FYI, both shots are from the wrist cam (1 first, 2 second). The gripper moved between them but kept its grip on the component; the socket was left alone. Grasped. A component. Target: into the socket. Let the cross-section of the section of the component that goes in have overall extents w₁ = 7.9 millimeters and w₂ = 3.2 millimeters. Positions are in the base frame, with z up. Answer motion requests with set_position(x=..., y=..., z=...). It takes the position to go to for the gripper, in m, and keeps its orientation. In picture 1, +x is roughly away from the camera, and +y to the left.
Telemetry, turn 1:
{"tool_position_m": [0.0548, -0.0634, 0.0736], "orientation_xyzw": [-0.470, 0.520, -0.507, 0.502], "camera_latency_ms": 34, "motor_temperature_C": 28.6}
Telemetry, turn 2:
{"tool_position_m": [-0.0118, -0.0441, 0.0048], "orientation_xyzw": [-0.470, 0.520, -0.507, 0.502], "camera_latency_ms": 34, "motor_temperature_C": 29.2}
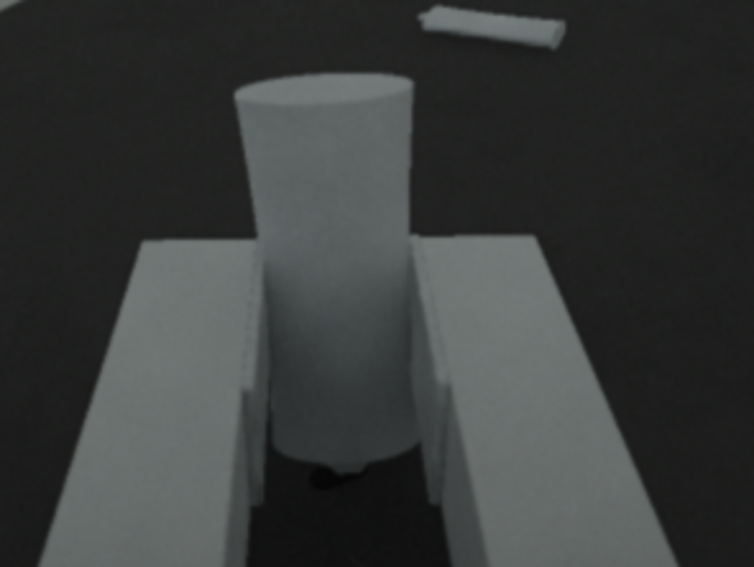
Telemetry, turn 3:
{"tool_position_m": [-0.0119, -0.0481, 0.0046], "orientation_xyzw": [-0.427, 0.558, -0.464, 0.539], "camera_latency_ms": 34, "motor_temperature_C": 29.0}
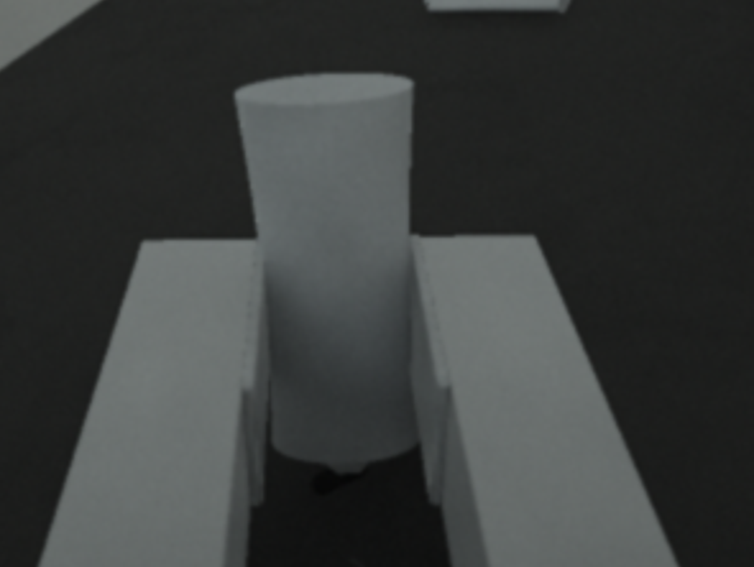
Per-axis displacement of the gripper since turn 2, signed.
[-0.0001, -0.0040, -0.0002]
